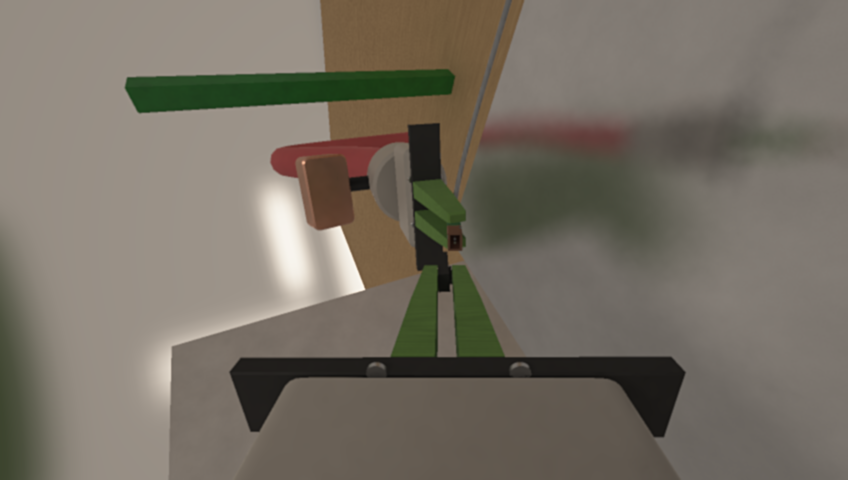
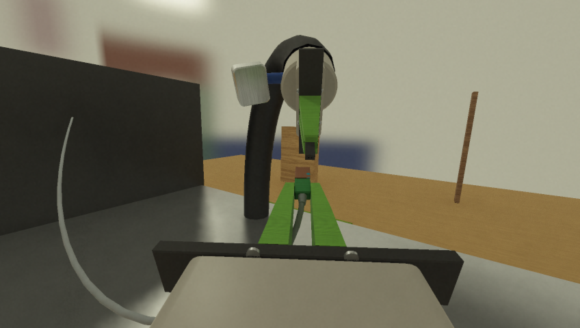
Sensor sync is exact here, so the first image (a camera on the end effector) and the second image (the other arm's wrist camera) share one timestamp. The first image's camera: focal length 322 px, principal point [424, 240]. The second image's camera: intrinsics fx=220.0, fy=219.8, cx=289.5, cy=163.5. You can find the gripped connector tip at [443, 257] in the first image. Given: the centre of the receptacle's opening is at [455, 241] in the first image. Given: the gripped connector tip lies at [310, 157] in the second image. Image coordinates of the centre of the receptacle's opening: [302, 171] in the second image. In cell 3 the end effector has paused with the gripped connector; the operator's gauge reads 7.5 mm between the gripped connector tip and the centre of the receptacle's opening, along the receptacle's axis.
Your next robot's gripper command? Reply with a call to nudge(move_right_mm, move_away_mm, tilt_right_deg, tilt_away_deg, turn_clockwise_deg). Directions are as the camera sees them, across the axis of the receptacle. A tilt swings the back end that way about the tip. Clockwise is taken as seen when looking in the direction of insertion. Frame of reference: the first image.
nudge(6.3, -4.9, 0, 0, 3)
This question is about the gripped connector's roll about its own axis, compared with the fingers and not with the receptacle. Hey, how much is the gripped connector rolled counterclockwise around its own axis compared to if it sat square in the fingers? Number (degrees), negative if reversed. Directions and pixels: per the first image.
3
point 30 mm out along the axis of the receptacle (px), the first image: [458, 269]
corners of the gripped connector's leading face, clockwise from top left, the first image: [438, 251], [447, 251], [448, 263], [439, 264]
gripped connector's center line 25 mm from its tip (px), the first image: [443, 283]
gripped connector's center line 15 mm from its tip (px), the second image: [309, 145]
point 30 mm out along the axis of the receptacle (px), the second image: [302, 146]
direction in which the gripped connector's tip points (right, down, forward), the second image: [-0.05, 0.63, -0.78]
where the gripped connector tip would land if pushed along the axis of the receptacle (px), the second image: [310, 164]
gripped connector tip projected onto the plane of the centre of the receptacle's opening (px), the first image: [443, 251]
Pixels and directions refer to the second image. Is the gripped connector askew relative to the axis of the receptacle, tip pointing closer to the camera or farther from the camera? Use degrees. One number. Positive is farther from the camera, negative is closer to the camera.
0
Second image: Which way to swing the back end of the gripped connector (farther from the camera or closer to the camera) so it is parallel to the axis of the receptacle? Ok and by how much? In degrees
0°
